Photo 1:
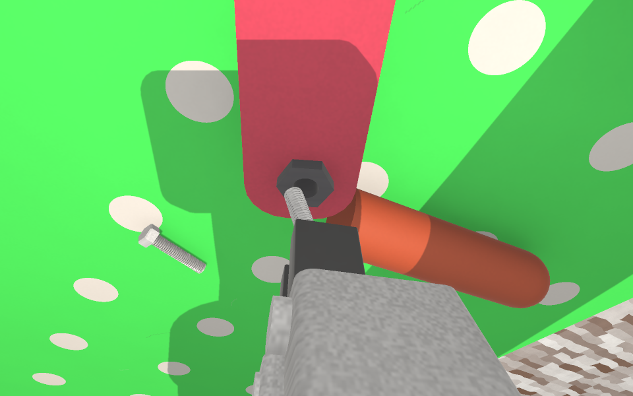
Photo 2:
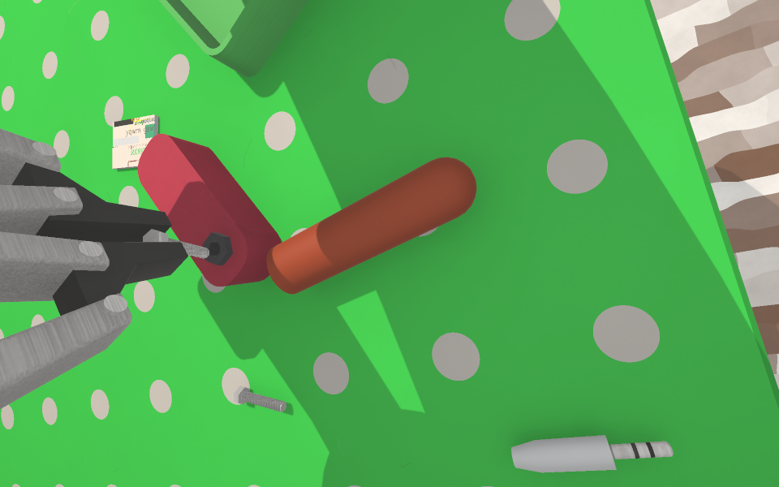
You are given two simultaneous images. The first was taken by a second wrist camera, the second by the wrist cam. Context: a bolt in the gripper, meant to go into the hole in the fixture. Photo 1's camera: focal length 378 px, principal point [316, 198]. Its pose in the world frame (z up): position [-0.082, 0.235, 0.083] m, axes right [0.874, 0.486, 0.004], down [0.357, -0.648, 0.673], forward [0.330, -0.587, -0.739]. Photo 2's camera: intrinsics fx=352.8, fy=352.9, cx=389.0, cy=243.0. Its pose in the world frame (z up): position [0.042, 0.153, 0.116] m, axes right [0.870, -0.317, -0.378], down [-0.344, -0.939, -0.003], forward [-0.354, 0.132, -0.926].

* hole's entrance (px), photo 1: [305, 188]
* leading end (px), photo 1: [293, 193]
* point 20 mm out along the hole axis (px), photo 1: [303, 263]
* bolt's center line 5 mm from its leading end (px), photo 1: [299, 210]
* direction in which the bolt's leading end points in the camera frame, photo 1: [-0.28, -0.66, 0.69]
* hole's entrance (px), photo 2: [214, 248]
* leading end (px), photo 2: [204, 253]
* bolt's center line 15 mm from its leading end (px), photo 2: [172, 245]
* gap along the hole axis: 2.3 mm
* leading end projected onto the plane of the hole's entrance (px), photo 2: [210, 253]
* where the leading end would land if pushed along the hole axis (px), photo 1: [293, 186]
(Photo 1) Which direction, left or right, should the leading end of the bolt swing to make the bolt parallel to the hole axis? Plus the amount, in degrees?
16° right
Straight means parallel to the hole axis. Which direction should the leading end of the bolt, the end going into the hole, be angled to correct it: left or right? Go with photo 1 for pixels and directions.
right
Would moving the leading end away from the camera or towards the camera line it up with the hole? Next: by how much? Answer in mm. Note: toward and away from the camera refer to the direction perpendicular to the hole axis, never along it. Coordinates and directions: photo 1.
0.4 mm away
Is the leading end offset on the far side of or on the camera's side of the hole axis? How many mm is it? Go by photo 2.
2.1 mm to the far side
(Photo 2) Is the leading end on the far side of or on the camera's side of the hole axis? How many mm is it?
2.1 mm to the far side
